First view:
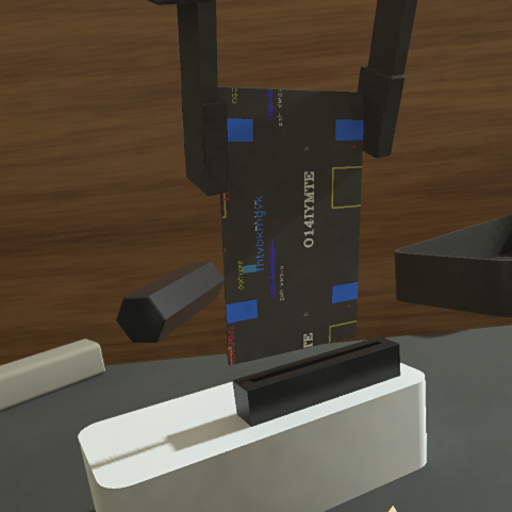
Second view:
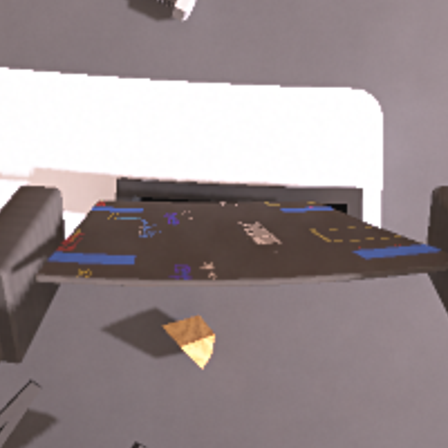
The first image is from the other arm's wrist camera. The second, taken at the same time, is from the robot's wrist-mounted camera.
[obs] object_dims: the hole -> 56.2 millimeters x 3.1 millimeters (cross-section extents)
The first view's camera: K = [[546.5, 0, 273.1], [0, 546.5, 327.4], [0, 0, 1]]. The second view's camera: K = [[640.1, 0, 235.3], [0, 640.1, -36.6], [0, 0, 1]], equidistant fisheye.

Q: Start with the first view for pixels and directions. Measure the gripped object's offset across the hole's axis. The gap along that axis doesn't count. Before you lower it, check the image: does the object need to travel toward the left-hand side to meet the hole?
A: No

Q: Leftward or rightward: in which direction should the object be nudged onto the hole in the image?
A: Rightward

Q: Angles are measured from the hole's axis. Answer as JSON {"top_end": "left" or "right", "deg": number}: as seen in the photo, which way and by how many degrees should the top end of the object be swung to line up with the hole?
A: {"top_end": "left", "deg": 5}

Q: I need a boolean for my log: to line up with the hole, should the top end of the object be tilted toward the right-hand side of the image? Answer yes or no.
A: no

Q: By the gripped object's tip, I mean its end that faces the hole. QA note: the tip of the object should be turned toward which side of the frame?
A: Right

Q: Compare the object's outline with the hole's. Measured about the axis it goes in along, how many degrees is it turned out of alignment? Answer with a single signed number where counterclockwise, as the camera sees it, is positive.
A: +2 degrees

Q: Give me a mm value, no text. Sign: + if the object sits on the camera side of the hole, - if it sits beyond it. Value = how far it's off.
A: 3

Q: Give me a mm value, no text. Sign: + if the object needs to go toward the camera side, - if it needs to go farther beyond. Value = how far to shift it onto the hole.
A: -3
